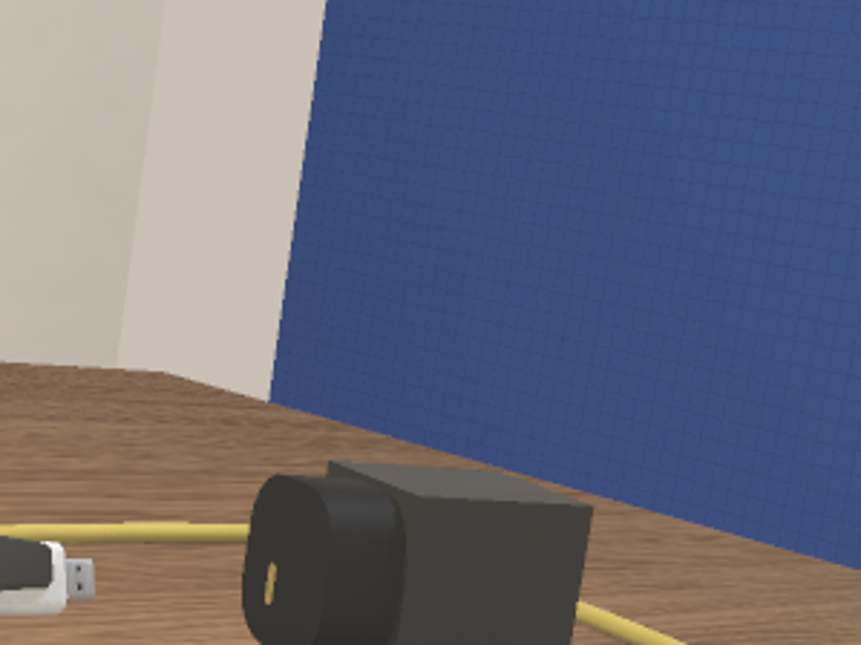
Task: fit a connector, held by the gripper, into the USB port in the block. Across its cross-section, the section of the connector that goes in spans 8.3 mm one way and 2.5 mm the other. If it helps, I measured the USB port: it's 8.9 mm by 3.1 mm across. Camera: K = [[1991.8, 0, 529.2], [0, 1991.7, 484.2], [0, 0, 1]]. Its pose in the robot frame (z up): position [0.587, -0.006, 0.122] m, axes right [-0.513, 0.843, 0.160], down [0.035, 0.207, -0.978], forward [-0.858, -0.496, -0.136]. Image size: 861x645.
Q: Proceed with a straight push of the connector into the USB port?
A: Not yet. Twist the connector 26° clockwise, as seen from its rear end. Then push it straight in.
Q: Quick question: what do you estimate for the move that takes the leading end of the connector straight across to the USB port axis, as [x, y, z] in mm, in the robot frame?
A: [0.0, -0.1, 0.0]
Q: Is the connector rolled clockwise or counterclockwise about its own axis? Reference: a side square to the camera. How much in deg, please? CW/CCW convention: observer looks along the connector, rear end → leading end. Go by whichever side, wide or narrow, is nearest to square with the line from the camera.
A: Unclear from this view: somewhere between 8° clockwise and 24° counterclockwise. I'd look again from closer, or from another side.
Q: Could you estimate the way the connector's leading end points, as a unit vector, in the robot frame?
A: [-0.92, 0.38, 0.00]
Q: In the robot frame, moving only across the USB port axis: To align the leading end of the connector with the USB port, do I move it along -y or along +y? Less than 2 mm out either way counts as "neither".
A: neither
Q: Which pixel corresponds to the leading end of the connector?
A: [92, 579]
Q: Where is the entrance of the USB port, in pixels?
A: [270, 583]
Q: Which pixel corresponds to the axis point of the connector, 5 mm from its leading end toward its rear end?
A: [68, 578]
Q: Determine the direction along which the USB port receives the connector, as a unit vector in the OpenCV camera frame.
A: [0.81, 0.05, 0.59]
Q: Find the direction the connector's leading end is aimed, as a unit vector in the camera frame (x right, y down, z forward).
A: [0.80, 0.05, 0.60]
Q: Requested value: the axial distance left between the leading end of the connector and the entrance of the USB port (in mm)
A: 39.7 mm
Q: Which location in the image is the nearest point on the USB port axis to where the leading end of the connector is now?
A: [92, 579]
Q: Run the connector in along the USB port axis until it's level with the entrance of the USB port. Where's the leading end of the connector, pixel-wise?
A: [270, 583]
